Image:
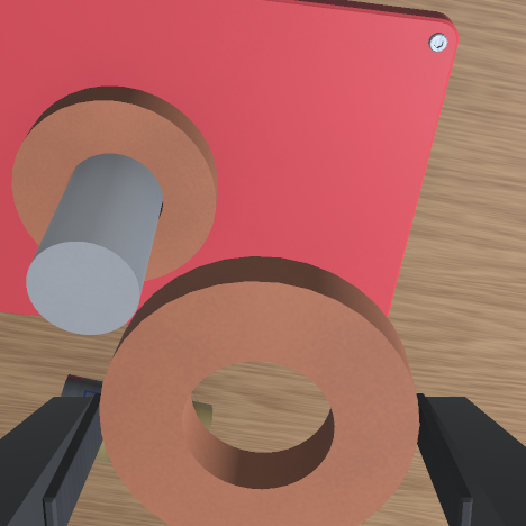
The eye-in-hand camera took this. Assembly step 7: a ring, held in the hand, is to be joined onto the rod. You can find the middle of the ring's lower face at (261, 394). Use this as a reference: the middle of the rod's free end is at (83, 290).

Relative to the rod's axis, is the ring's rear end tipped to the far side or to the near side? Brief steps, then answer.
If it were straight, the ring would be seen about 41° from end-on
It's seen about 32° from end-on
Its rear end leans 41 - 32 = 9° to the near side, so its leading end points to the far side
=> near side

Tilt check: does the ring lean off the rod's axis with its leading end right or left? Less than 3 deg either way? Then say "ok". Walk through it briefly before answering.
Leading end at (261, 394)
10 mm back along its center line: (258, 425)
If it were straight, that would be at (261, 432)
The difference has a component of 4.7 px left
At about 5.78 px/mm, that's 4.7 / 5.78 = 0.8 mm
Its rear end leans asin(0.8 / 10) = 5° that way, so its leading end points right
=> right

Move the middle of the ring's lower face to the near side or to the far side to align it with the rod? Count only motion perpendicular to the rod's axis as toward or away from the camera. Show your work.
Leading end at (261, 394), rod at (83, 290)
Gap along the axis ≈ 36.5 mm
Pushed straight on, it lands at (262, 283)
Its miss has a component of 37.2 px to the near side
Scale that way ≈ 3.73 px/mm
Offset = 37.2 / 3.73 = 10.0 mm
=> far side
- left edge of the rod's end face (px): (26, 280)
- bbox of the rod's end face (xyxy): [26, 241, 139, 334]
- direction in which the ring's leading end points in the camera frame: [0.05, -0.42, 0.91]
